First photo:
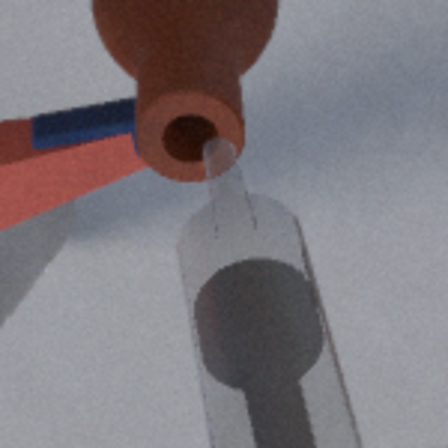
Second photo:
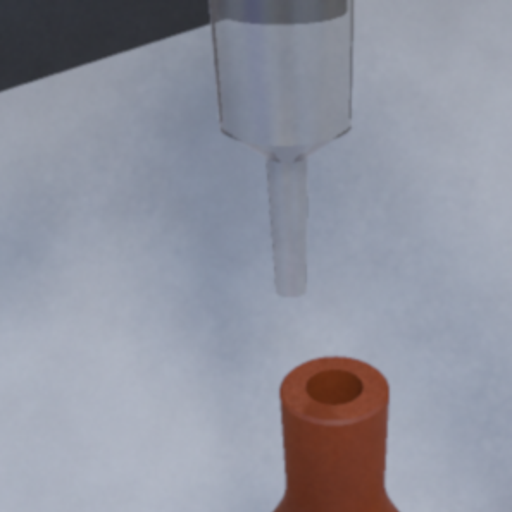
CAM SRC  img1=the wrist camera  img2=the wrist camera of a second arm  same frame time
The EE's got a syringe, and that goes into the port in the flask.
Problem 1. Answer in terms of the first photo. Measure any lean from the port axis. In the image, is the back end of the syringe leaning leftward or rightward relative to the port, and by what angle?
Rightward, 5°
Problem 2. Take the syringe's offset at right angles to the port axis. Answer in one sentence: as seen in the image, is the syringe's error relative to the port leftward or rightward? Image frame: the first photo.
Its error is rightward.
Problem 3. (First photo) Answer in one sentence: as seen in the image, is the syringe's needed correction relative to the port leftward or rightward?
Its needed correction is leftward.
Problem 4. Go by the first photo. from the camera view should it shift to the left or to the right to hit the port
to the left
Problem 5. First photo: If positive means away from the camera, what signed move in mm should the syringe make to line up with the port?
+5.3 mm
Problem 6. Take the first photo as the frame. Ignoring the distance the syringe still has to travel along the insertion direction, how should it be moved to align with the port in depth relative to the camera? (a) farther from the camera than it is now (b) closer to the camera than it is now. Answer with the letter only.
a
